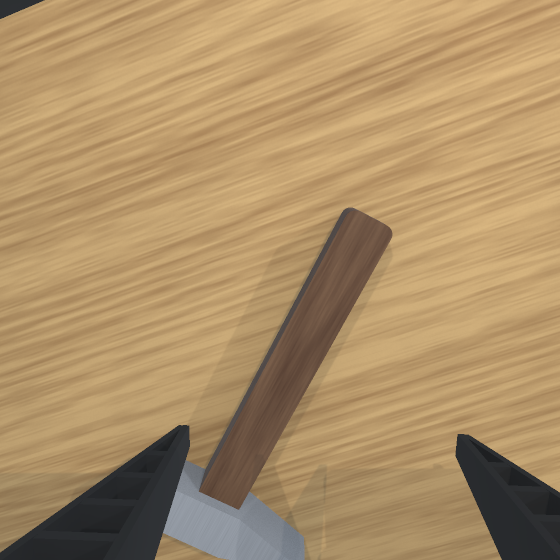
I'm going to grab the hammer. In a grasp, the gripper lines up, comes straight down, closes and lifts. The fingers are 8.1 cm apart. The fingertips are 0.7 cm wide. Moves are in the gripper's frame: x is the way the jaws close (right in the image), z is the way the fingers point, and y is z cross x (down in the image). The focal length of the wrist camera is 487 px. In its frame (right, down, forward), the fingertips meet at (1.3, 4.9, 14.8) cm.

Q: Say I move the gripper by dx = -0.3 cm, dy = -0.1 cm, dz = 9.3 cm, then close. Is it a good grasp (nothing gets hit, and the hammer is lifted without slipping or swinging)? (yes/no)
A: no

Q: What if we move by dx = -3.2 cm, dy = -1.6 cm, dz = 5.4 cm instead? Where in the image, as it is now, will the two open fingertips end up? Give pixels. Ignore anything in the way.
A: (139, 328) and (337, 334)

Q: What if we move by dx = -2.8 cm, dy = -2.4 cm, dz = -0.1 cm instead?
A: (92, 360) and (368, 368)
